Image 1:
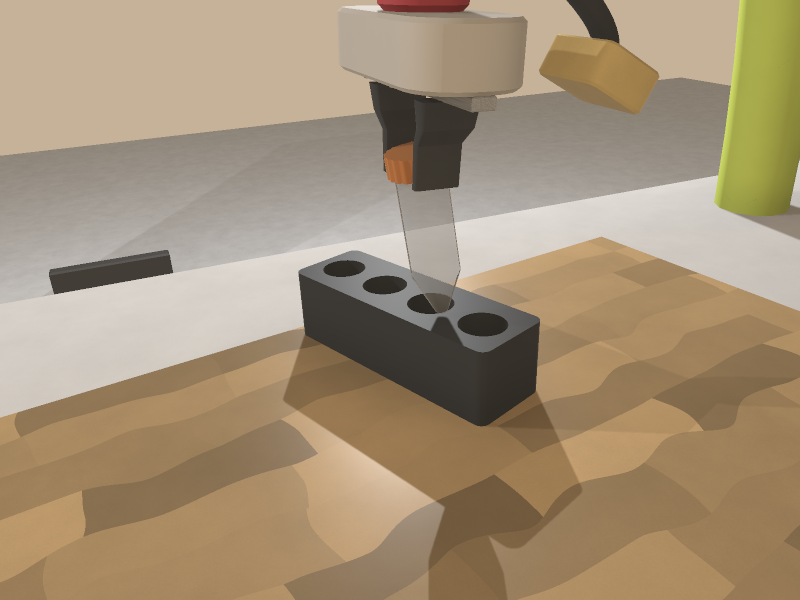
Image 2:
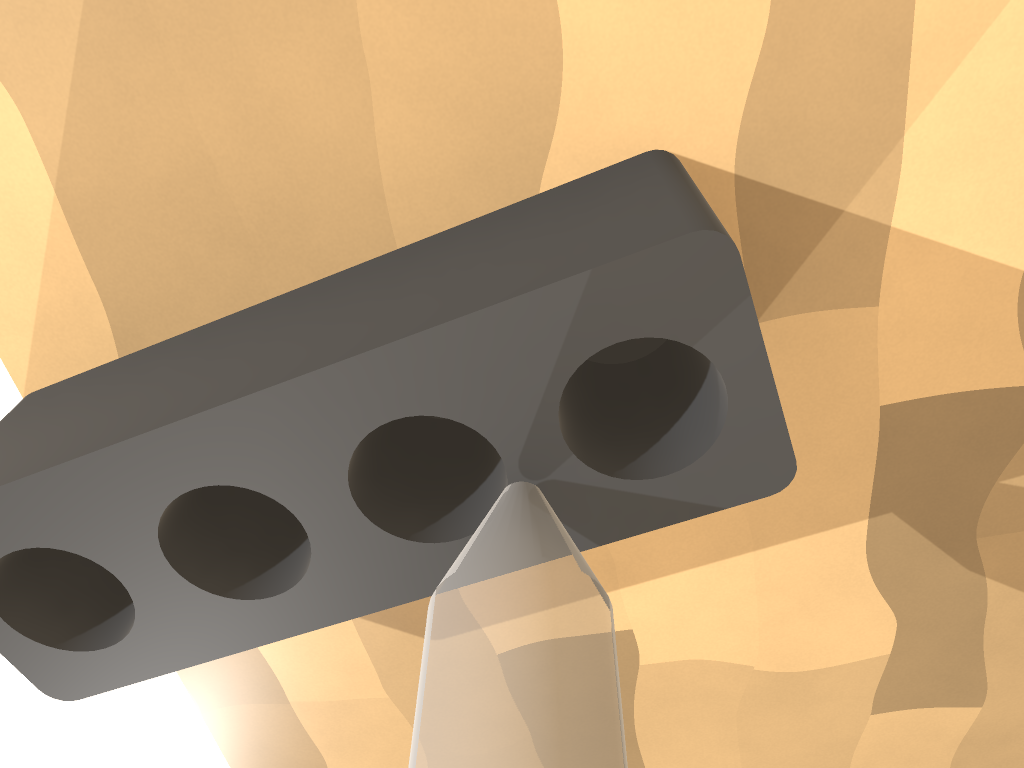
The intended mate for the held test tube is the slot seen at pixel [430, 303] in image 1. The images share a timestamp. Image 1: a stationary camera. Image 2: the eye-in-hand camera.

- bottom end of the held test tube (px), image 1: (441, 310)
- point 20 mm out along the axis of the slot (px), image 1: (430, 272)
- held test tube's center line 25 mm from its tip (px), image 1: (435, 271)
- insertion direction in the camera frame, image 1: [0.03, 0.90, 0.44]
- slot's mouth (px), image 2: (427, 482)
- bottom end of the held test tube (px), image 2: (522, 495)
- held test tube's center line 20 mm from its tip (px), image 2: (520, 590)
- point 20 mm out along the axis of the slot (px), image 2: (415, 562)
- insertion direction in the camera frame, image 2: [0.01, -0.51, 0.86]
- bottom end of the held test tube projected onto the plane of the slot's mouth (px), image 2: (522, 485)
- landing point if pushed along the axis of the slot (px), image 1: (441, 314)
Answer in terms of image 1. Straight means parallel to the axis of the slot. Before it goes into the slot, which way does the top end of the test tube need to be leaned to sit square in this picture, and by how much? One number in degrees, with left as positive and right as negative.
-7°
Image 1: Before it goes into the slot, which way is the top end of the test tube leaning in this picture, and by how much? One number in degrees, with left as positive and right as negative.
7°
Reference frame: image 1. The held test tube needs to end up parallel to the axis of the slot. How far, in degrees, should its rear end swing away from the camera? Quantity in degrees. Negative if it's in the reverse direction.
2
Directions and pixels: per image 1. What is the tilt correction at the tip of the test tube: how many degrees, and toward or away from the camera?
2° toward the camera
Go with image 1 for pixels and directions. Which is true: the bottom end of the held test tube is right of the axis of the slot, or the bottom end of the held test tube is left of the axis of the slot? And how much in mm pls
right, 6 mm
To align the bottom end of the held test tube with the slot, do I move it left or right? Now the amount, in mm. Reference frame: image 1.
left, 6 mm
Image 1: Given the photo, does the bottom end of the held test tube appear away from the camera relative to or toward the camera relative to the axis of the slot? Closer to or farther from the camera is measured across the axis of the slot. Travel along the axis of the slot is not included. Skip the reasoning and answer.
toward
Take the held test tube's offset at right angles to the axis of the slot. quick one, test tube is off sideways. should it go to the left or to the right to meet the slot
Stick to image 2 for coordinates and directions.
to the left
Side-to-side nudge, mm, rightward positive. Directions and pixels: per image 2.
-17 mm
